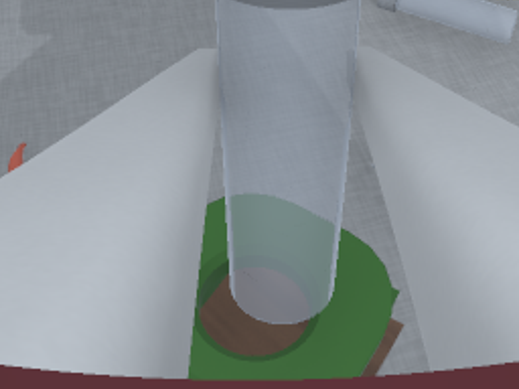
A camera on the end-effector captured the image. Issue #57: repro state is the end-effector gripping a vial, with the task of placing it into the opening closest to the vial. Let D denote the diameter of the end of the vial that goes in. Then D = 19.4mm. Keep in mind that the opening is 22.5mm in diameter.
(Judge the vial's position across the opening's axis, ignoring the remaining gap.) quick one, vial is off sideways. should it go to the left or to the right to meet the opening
to the left
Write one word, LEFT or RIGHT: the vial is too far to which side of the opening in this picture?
RIGHT
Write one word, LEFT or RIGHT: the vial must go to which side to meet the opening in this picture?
LEFT
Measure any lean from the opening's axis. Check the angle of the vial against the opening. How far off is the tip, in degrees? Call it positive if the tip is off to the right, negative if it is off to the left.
+2°
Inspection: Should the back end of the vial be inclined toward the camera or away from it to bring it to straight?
The back end should be inclined 12° toward the camera.
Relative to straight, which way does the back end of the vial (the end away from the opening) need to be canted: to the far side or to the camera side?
Camera side
